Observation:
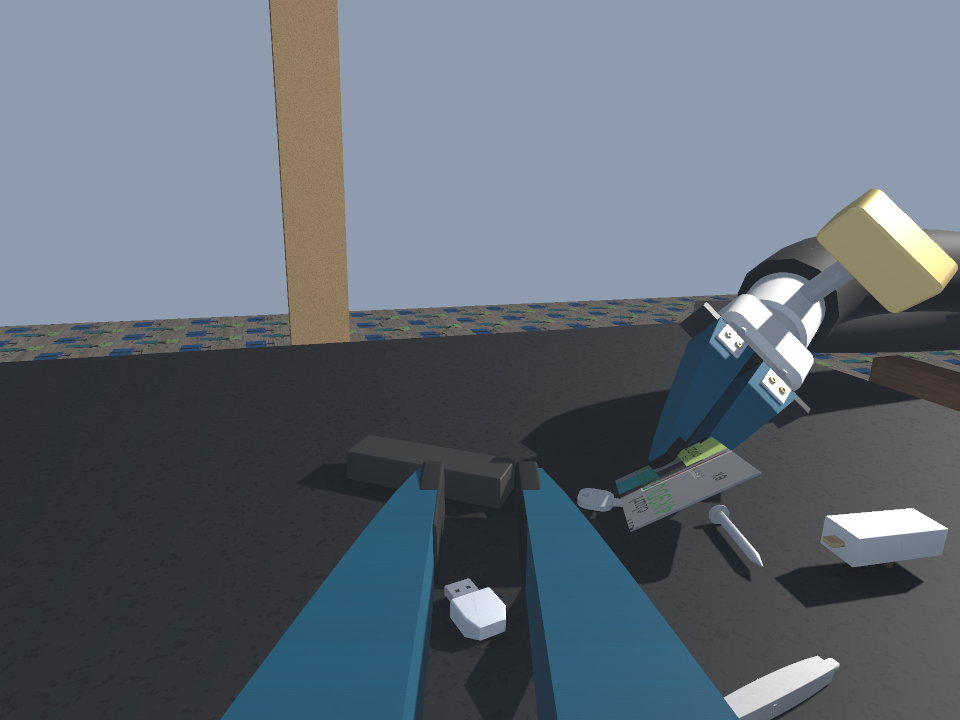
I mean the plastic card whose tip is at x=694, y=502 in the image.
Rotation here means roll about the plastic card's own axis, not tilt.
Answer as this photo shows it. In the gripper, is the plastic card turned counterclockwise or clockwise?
clockwise
